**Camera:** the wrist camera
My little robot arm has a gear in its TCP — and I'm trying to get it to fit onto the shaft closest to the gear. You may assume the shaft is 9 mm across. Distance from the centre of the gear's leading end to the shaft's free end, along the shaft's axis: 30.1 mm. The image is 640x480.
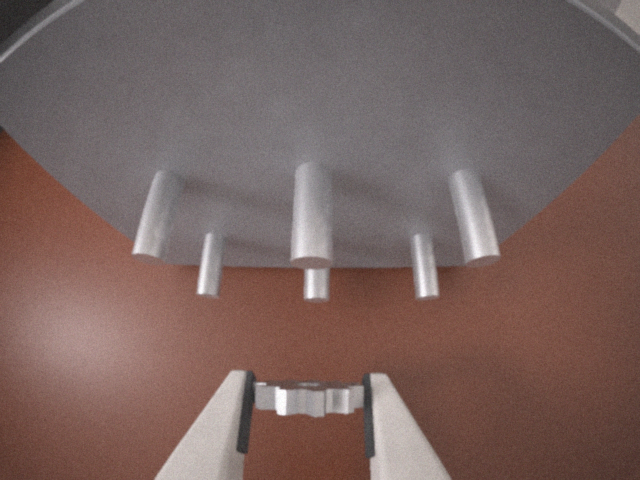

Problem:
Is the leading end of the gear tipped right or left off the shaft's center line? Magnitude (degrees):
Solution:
0°

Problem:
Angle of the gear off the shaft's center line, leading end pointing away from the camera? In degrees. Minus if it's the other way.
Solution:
0

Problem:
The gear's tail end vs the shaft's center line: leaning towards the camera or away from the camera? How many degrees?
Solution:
0°
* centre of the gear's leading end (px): (308, 384)
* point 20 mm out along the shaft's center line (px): (315, 356)
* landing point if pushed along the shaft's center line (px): (309, 302)

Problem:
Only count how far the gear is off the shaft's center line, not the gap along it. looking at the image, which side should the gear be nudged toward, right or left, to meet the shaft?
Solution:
right

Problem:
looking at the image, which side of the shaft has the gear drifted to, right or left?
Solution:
left
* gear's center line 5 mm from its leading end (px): (308, 398)
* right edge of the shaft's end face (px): (329, 300)
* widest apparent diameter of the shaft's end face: 25 px
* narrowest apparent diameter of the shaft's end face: 5 px
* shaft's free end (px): (316, 300)

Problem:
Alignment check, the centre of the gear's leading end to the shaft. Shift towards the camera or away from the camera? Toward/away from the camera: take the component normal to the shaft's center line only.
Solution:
towards
